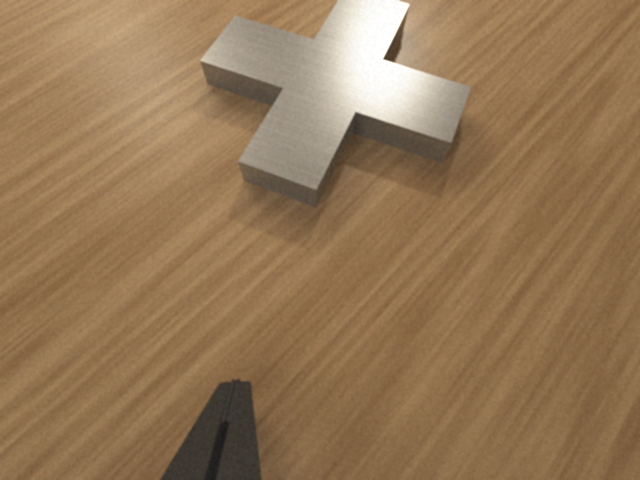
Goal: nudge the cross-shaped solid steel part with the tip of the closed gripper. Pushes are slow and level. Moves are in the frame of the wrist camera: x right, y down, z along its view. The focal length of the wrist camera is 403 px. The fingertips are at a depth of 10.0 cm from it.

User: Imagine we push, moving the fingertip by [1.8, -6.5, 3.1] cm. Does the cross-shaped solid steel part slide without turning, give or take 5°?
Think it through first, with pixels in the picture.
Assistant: The push goes from [237, 392] to [311, 155].
In the picture, it goes mostly up.
The center of mass is at [333, 85].
The push's line passes through the center of mass.
Pushing up, through the center of mass, slides it with almost no turn.
Answer: Yes.

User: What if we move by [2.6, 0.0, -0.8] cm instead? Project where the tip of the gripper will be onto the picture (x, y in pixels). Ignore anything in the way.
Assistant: [344, 405]
